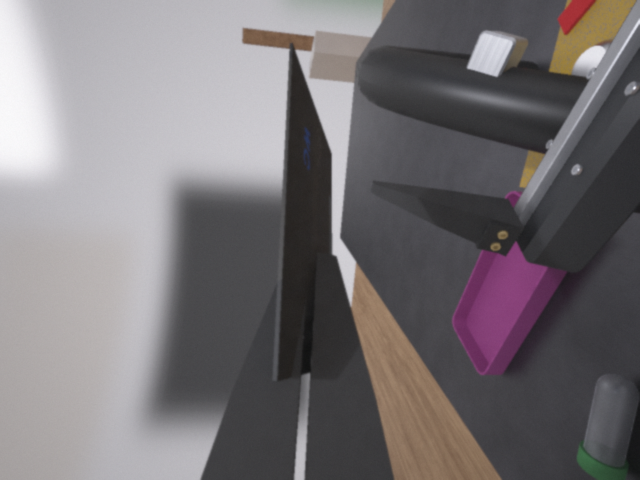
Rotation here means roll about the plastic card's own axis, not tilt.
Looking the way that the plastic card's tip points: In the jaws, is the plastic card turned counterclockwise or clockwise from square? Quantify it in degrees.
15.6° counterclockwise
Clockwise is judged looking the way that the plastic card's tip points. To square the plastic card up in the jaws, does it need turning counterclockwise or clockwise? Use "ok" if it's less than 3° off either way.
Clockwise
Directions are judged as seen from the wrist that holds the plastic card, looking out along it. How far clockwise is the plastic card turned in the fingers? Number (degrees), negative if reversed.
-15.6
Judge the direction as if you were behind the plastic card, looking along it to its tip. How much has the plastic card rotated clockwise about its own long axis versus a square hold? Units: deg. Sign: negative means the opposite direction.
-15.6
